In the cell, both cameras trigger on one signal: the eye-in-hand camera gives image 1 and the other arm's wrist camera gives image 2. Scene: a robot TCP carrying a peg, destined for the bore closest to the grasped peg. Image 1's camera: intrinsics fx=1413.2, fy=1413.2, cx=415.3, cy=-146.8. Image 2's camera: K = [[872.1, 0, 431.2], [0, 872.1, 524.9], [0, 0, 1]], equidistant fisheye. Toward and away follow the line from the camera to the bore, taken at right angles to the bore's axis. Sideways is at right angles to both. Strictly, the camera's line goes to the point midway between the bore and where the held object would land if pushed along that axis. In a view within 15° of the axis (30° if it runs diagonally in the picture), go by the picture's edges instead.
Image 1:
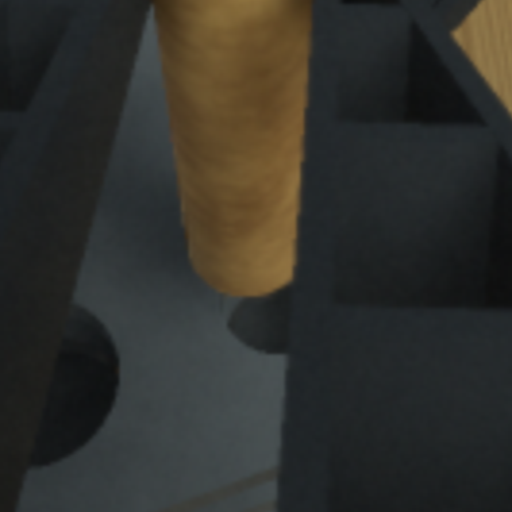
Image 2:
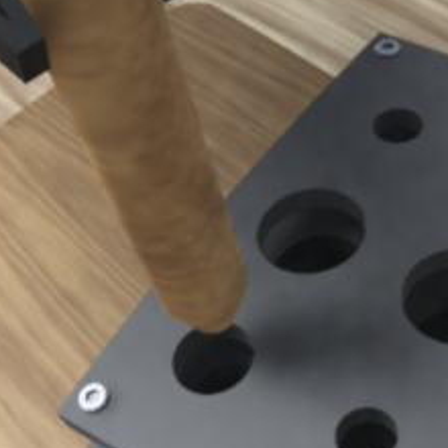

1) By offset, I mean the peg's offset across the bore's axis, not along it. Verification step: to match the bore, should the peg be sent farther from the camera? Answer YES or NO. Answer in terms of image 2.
NO

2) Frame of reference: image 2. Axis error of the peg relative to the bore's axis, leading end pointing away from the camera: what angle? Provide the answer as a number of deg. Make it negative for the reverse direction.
0

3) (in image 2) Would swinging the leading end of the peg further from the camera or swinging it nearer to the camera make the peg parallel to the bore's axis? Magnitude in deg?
0°
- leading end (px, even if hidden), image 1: [250, 265]
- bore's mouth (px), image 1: [278, 296]
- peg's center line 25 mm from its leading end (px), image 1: [245, 177]
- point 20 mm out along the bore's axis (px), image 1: [276, 235]
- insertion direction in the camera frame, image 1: [-0.07, 0.61, 0.79]
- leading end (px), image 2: [214, 313]
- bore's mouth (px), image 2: [212, 357]
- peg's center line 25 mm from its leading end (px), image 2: [176, 220]
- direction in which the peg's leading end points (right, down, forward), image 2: [0.01, 0.32, 0.95]
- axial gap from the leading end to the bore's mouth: 10.5 mm
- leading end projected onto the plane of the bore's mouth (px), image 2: [228, 345]
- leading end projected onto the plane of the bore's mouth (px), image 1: [252, 296]

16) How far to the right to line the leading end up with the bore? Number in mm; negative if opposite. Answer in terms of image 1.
3.4

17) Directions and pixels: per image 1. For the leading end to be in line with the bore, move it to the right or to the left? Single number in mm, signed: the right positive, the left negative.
3.4
